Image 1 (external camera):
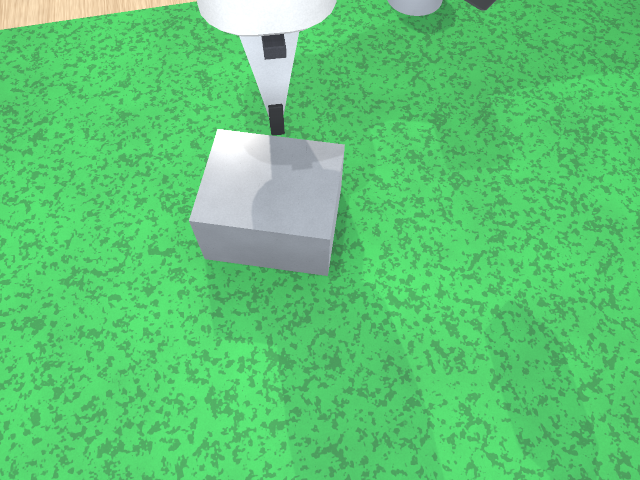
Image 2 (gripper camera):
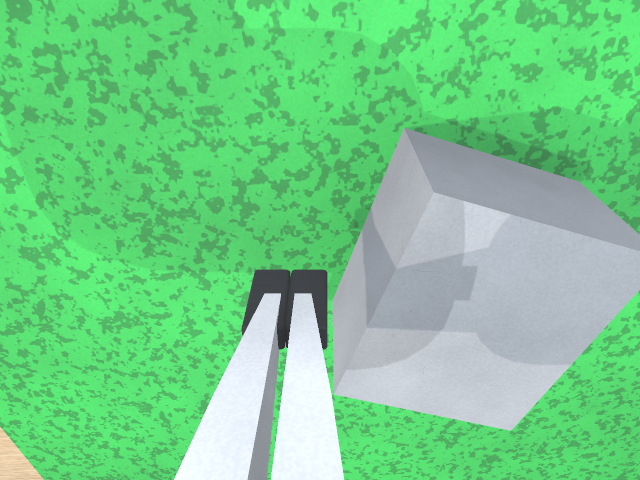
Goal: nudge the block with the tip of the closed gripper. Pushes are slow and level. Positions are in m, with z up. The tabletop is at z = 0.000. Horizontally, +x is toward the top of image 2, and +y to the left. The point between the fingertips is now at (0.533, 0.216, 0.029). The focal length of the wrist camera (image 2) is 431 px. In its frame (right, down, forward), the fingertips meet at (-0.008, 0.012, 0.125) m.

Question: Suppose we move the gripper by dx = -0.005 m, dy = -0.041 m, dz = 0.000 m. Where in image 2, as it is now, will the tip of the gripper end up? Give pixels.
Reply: (431, 295)

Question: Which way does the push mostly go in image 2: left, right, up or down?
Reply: right

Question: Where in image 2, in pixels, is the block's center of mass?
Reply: (459, 285)

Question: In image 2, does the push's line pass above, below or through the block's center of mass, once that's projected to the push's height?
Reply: Through it

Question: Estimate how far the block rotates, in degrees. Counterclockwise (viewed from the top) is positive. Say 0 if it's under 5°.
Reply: 0

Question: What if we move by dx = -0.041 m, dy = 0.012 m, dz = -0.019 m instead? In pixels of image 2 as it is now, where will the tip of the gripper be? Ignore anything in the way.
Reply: (267, 333)

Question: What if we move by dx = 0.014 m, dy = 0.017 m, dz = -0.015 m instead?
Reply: (237, 213)

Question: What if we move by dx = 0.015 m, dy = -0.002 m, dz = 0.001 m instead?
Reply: (296, 239)
